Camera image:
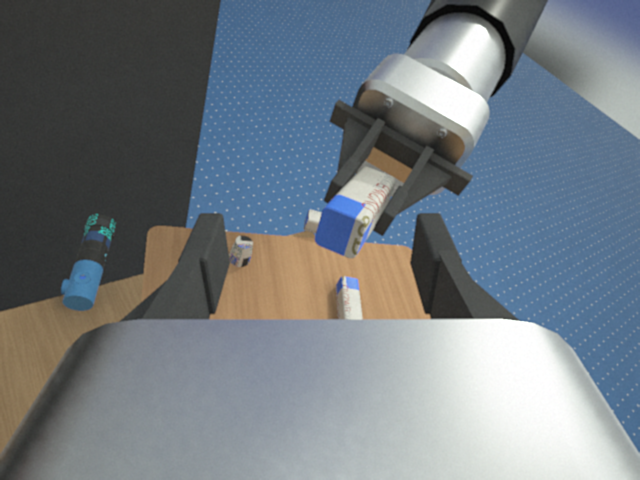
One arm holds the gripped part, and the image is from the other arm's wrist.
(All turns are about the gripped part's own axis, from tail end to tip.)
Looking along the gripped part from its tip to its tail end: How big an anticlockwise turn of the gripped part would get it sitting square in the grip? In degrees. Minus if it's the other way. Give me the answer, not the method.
-10
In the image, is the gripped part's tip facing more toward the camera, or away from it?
toward
